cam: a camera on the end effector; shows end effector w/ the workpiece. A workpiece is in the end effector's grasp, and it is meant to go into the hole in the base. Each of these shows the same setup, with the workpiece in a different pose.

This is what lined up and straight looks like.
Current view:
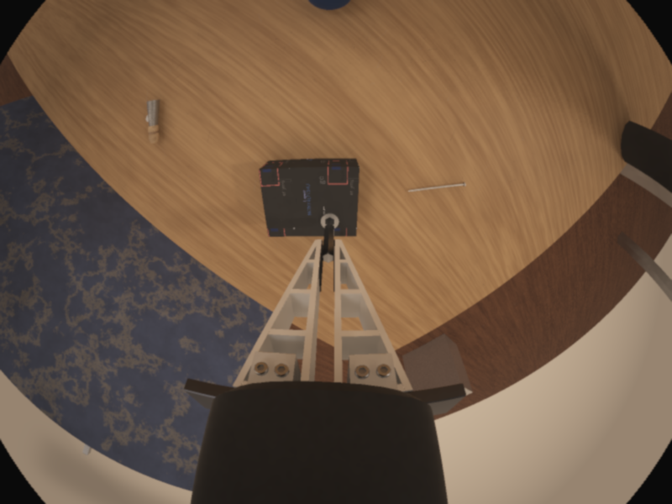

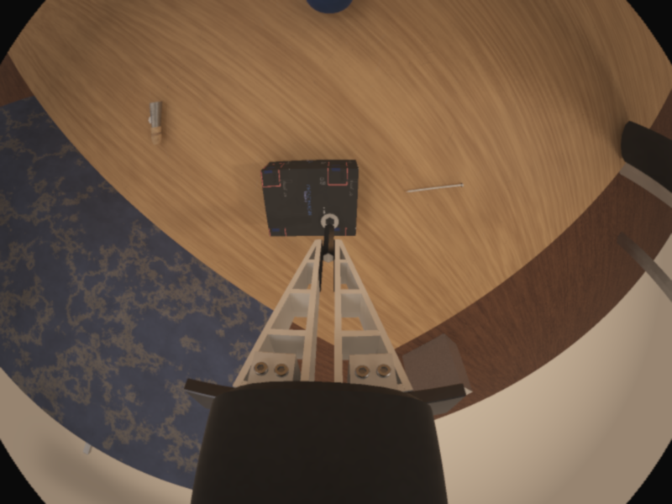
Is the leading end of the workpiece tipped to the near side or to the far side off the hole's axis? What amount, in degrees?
0 degrees
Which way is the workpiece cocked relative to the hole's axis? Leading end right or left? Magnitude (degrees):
0 degrees
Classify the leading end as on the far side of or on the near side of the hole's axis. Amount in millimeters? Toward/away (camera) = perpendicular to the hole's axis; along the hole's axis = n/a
2 mm to the near side
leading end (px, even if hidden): (329, 227)
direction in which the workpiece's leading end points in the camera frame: [0.00, -0.57, 0.82]
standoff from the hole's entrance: 15 mm

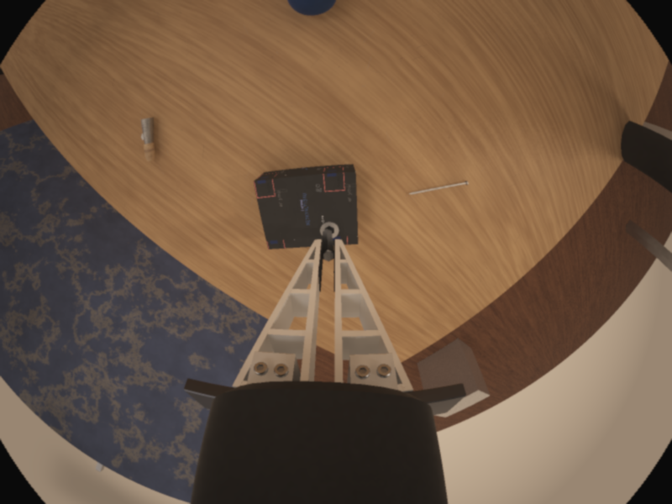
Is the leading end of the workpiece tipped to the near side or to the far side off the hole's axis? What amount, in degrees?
7 degrees to the far side
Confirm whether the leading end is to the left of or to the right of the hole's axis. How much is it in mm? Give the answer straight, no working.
2 mm left
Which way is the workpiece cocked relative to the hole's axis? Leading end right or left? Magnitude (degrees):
3 degrees left
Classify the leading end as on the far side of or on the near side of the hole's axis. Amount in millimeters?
2 mm to the far side
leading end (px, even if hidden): (327, 233)
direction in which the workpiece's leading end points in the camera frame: [-0.05, -0.43, 0.90]
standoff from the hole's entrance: 2 mm

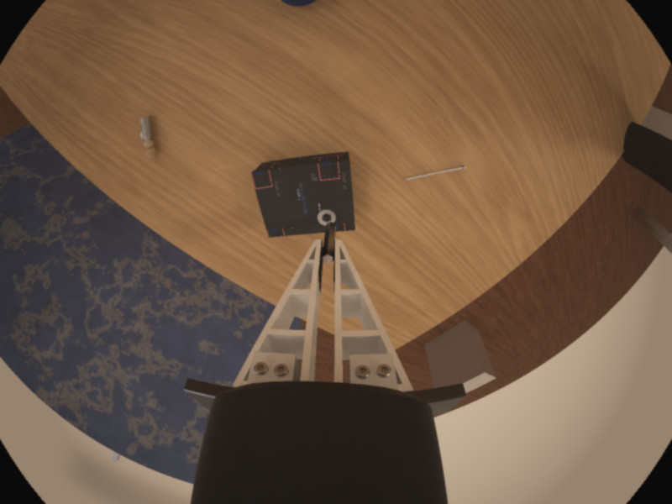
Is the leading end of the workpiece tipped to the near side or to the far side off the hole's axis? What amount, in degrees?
2 degrees to the near side
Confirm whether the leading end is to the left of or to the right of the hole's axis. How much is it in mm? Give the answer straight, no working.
4 mm right
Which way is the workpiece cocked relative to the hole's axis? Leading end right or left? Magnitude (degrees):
1 degree right
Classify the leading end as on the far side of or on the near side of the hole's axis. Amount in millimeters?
1 mm to the far side
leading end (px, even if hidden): (331, 225)
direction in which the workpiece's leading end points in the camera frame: [0.04, -0.62, 0.78]
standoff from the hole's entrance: 11 mm

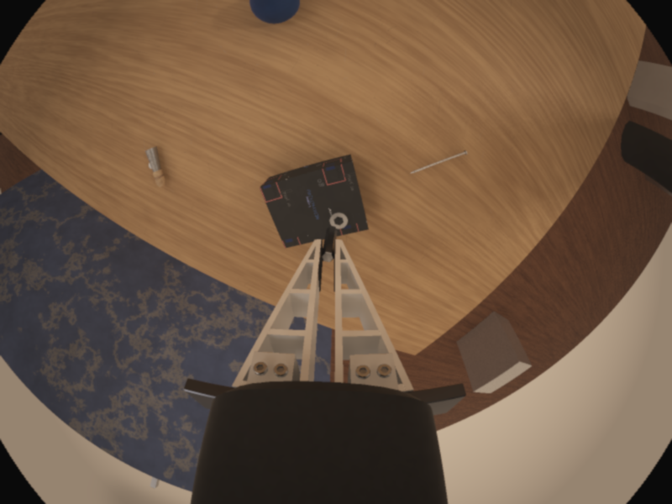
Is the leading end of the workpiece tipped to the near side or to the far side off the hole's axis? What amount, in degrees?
2 degrees to the far side
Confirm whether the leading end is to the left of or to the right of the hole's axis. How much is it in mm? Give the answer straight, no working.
5 mm left
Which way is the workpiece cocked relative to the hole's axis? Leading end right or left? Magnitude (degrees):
3 degrees right
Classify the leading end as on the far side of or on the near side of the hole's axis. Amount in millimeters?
2 mm to the far side
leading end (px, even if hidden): (332, 229)
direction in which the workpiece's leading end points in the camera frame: [0.06, -0.52, 0.85]
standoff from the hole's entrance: 14 mm

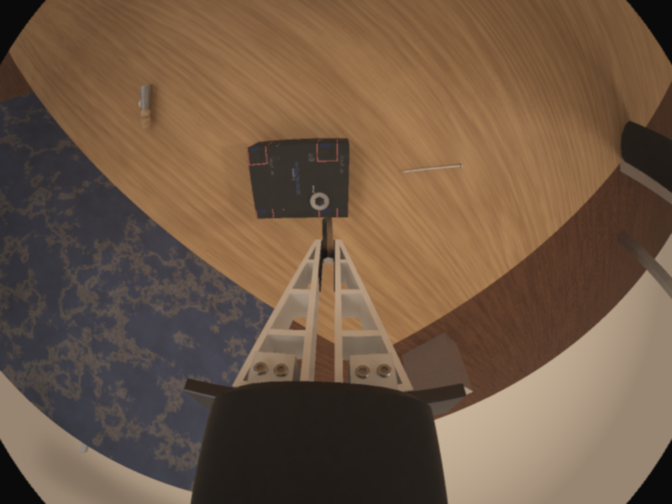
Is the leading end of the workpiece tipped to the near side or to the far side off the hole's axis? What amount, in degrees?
13 degrees to the near side
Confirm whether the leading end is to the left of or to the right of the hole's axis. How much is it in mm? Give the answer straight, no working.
8 mm right
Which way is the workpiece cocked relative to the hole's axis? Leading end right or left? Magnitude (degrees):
4 degrees left
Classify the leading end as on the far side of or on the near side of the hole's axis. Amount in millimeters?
10 mm to the far side
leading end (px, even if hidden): (327, 220)
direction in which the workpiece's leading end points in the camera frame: [-0.04, -0.75, 0.66]
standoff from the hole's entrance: 12 mm

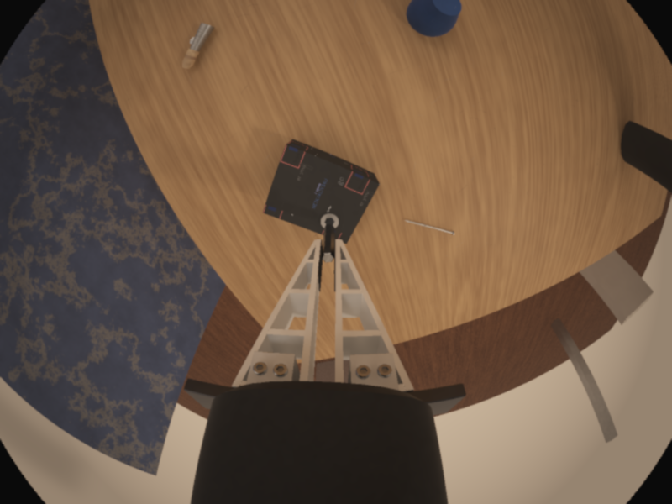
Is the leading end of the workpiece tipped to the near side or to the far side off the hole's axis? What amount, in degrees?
0 degrees
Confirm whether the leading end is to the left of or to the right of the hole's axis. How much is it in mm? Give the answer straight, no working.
0 mm
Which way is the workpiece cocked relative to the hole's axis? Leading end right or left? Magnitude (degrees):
0 degrees
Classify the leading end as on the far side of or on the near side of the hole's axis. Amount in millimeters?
0 mm
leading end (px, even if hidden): (329, 227)
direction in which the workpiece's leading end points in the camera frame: [0.00, -0.57, 0.82]
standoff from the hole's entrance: 11 mm

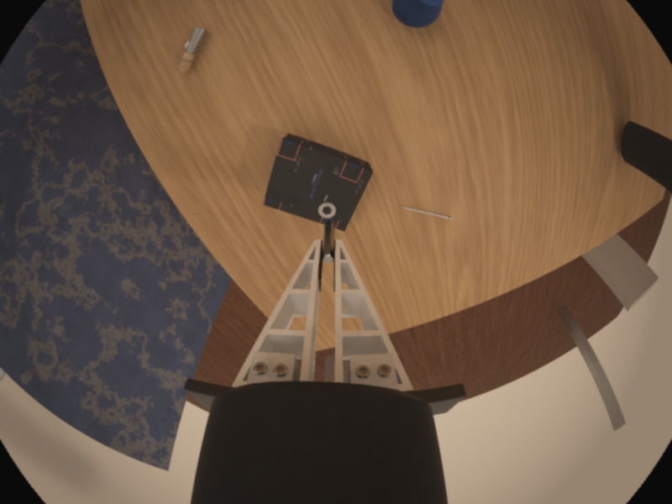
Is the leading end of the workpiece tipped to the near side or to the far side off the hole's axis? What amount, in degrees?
5 degrees to the near side
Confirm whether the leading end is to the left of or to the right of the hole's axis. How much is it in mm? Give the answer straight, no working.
3 mm right
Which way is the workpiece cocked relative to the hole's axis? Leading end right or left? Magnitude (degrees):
0 degrees
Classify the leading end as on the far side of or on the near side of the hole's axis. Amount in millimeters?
1 mm to the far side
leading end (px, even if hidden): (329, 224)
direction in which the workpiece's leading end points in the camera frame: [0.00, -0.66, 0.75]
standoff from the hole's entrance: 23 mm
